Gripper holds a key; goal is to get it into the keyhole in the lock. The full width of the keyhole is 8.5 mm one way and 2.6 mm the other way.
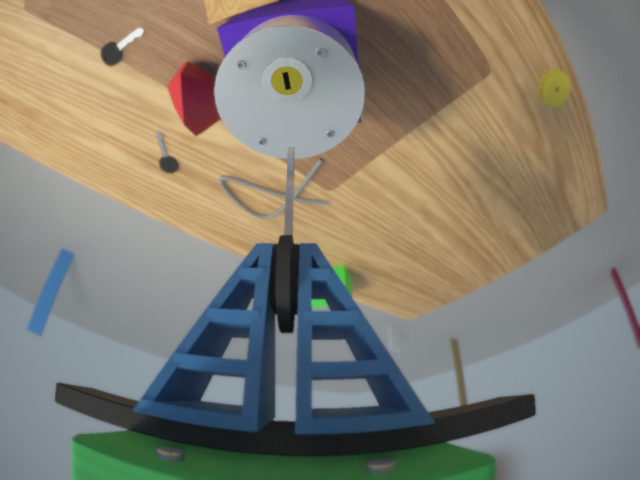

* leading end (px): [291, 149]
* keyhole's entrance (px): [286, 81]
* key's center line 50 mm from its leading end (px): [286, 300]
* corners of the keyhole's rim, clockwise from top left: [282, 72], [287, 71], [291, 89], [285, 90]
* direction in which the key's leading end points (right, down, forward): [-0.01, -0.91, 0.41]
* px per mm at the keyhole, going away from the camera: 2.1
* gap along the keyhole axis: 41.0 mm
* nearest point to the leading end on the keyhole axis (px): [275, 125]
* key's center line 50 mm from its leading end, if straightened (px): [276, 281]
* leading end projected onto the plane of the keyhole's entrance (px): [298, 99]

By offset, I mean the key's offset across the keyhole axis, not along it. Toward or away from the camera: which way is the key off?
Away from the camera

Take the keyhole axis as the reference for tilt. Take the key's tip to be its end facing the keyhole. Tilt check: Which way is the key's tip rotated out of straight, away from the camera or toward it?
The tip is rotated 14° toward the camera.

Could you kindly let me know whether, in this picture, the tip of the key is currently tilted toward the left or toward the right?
The tip is tilted toward the left.

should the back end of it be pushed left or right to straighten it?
left

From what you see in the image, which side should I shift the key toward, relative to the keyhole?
The left

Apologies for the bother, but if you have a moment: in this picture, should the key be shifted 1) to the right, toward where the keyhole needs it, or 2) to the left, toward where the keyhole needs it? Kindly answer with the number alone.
2

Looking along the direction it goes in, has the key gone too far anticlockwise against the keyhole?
No
